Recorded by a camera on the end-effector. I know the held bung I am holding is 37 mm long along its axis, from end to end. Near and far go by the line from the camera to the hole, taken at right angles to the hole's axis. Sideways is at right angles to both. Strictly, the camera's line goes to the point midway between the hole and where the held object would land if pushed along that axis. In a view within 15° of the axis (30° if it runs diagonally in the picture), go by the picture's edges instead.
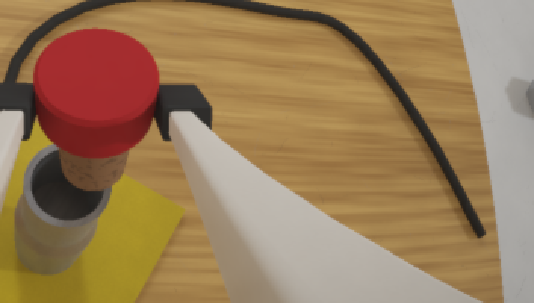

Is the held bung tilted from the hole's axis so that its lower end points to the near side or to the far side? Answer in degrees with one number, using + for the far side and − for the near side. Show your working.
Lower end at (93, 163)
30 mm back along its center line: (95, 91)
If it were straight, that would be at (111, 122)
The difference has a component of 25.2 px to the far side
At about 4.47 px/mm, that's 25.2 / 4.47 = 5.6 mm
Its upper end leans asin(5.6 / 30) = 11° that way, so its lower end points to the near side
Final answer: -11
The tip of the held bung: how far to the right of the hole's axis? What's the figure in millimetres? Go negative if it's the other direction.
4.0
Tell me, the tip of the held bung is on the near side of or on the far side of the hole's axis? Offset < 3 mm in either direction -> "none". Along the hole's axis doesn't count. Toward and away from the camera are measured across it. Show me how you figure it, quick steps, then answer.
Lower end at (93, 163), hole at (67, 184)
Gap along the axis ≈ 6.6 mm
Pushed straight in, it lands at (90, 170)
Its miss has a component of 21.4 px to the far side
Scale that way ≈ 3.7 px/mm
Offset = 21.4 / 3.7 = 5.8 mm
Final answer: far side
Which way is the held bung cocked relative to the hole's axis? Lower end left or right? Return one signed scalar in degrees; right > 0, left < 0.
10
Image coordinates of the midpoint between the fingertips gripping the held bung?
(95, 100)
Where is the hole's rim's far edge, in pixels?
(81, 151)
